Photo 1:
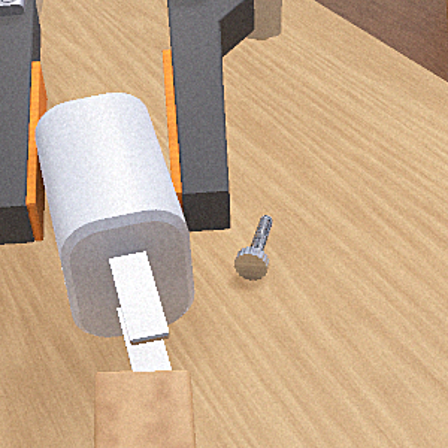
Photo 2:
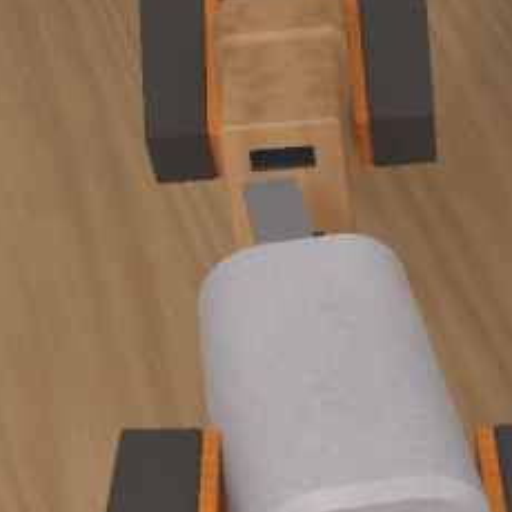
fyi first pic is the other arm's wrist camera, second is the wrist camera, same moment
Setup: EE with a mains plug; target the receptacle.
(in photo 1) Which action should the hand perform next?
Tilt the mains plug's back end 9.9 degrees right and 6.5 degrees to the near side, pivoting on its tip. Roll it 3.2 degrees counterclockwise, as seen from its back end. Move the mains plug 1.9 mm left and 1.6 mm to the far side. Then guide it straight in.
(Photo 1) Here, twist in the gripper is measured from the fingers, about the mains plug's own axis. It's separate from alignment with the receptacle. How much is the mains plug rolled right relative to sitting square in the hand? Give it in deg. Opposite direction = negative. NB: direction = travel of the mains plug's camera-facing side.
-0.5
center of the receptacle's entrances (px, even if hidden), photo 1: (143, 407)
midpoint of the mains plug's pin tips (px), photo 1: (153, 365)
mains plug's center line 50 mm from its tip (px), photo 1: (99, 165)
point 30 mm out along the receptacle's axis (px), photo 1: (137, 257)
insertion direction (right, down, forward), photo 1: [-0.04, 0.74, -0.68]
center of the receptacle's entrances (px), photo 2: (288, 202)
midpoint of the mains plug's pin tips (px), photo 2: (270, 224)
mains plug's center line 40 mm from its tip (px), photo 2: (343, 486)
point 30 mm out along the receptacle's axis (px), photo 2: (289, 362)
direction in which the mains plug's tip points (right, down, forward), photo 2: [-0.09, -0.51, 0.86]
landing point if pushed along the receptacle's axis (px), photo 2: (271, 192)
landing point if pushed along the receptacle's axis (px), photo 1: (155, 402)
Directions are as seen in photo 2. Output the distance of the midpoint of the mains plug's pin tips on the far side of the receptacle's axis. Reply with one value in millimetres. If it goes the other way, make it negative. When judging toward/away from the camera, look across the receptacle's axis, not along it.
-1.4
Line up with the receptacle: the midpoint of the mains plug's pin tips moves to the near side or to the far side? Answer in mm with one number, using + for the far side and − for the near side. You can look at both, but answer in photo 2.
1.4
